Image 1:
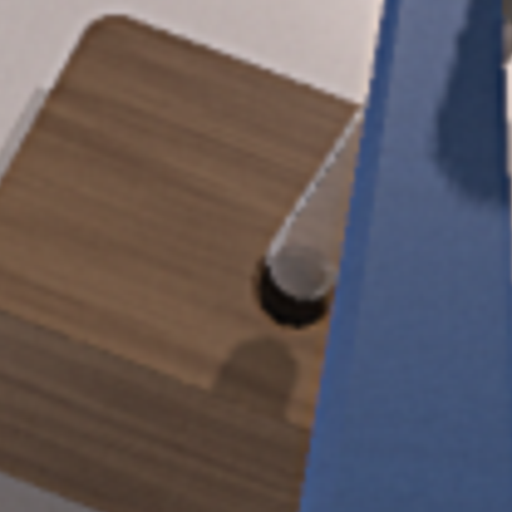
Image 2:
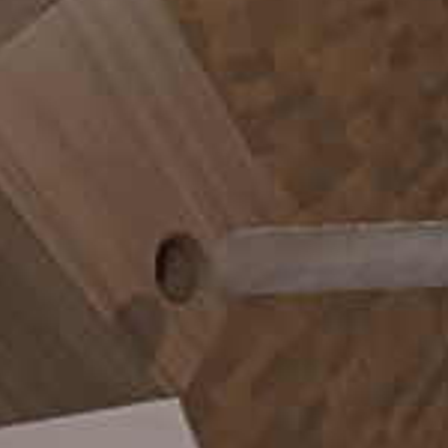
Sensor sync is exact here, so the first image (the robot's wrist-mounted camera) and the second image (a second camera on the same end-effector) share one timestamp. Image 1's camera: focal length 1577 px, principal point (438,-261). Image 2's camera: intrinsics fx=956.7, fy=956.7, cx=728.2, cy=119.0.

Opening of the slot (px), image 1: (296,288)
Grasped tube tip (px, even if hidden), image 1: (302,263)
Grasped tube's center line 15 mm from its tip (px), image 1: (336,216)
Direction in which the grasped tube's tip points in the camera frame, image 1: [-0.31, 0.59, 0.74]
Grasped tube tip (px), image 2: (231,262)
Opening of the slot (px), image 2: (182,270)
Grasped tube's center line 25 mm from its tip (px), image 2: (406,254)
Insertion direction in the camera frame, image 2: [-0.98, 0.19, 0.08]
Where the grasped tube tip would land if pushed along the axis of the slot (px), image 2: (179,272)
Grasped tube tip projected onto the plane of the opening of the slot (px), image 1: (293,292)
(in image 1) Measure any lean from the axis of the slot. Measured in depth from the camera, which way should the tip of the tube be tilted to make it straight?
Toward the camera
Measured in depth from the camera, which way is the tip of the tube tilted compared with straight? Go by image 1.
Away from the camera
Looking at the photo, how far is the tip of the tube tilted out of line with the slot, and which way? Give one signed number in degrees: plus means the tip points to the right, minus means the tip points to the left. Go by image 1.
-7°
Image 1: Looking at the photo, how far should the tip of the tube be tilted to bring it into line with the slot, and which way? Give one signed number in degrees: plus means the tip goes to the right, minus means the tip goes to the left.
7°
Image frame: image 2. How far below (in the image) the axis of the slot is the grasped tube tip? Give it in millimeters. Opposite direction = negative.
+0.2
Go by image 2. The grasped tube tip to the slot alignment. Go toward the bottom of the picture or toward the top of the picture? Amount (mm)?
Up, 0.2 mm
